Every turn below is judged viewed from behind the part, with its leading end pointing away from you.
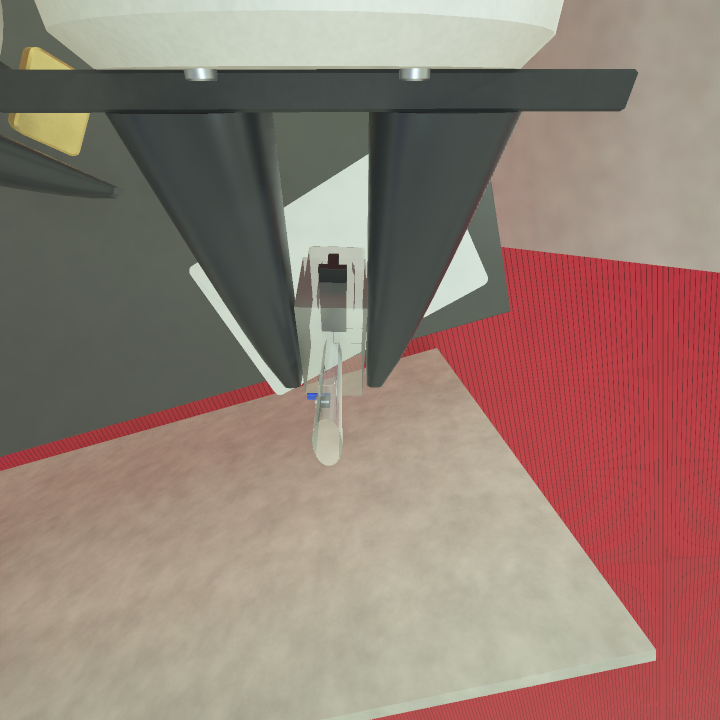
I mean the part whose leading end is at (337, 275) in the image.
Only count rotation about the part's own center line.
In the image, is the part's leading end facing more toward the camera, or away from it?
away
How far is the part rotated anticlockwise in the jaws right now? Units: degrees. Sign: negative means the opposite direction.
-2
